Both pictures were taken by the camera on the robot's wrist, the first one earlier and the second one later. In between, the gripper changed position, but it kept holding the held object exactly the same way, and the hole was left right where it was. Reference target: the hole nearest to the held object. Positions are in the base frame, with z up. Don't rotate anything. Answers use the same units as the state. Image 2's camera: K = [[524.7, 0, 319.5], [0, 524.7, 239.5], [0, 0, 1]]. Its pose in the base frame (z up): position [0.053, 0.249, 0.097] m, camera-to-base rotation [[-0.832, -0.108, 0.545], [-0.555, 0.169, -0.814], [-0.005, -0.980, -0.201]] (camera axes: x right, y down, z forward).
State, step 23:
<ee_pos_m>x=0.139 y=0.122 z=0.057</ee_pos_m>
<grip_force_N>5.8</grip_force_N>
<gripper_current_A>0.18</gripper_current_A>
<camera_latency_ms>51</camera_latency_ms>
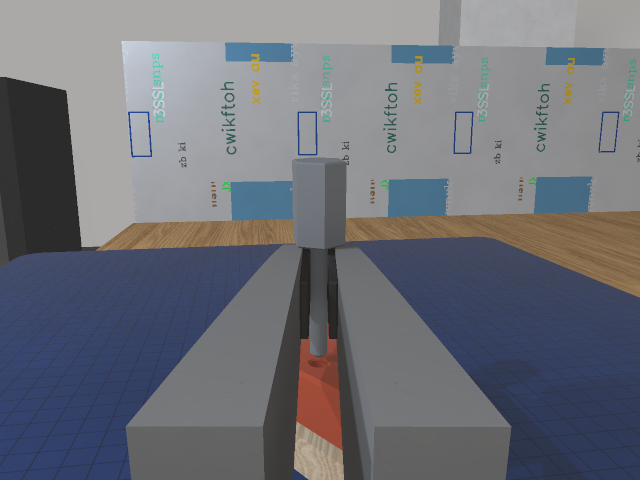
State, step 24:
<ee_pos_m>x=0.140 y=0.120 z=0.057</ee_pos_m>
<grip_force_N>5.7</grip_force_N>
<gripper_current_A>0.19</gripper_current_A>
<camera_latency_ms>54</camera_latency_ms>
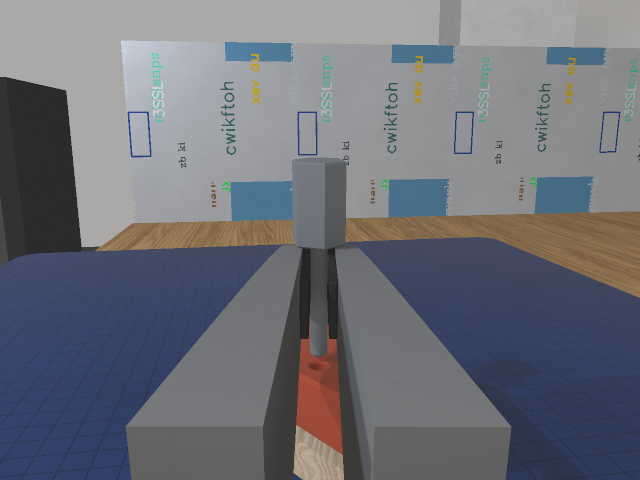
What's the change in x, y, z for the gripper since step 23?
x=0.001 y=-0.002 z=0.000
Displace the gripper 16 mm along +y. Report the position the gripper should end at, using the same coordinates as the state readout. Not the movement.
x=0.140 y=0.136 z=0.057
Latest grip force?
5.7 N
